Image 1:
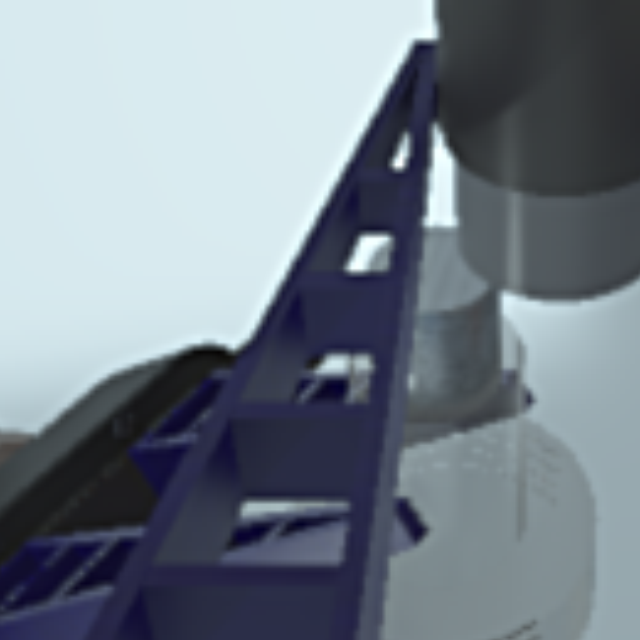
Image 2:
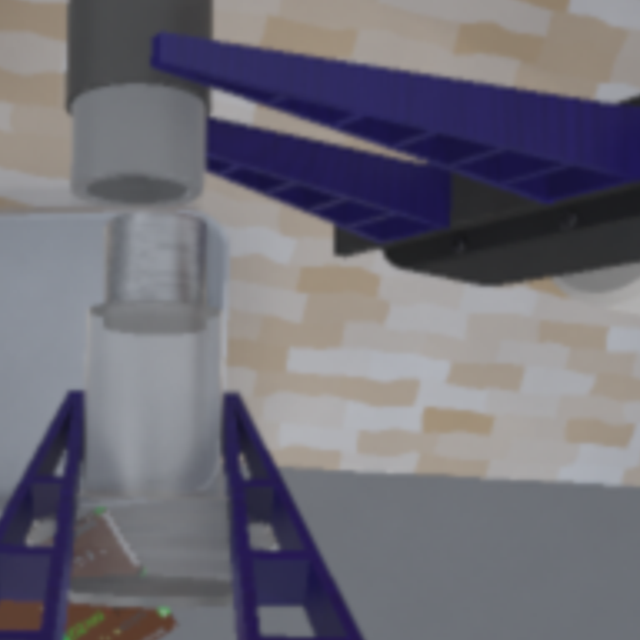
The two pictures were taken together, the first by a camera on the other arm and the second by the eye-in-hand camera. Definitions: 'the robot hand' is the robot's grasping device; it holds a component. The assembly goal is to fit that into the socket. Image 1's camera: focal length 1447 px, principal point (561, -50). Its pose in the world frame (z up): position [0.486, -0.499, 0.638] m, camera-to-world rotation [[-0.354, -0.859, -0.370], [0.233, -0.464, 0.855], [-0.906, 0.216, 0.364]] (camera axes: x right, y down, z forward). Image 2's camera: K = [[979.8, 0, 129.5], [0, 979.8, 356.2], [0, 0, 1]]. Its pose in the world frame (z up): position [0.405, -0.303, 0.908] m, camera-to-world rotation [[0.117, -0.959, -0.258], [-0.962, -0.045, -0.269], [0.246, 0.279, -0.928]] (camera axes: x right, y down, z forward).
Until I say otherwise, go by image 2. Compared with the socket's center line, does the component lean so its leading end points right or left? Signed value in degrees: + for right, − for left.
0
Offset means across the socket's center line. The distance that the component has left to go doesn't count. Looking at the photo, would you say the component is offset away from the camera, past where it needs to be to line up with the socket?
No
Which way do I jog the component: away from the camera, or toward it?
away
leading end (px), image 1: (432, 266)
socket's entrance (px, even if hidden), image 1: (559, 232)
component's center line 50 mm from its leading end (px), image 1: (443, 519)
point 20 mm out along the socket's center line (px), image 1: (558, 347)
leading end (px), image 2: (156, 223)
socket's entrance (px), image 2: (137, 192)
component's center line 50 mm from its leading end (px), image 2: (152, 497)
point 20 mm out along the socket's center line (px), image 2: (135, 289)
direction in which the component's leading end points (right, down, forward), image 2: [0.02, -0.99, 0.11]
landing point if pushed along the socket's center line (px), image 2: (157, 166)
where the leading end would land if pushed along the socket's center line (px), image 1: (429, 204)
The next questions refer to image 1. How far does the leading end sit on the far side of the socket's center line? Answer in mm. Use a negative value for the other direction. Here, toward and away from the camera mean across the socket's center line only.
6.5
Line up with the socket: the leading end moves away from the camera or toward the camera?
toward
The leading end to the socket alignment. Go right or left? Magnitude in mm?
right, 17.0 mm
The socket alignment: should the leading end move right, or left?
right
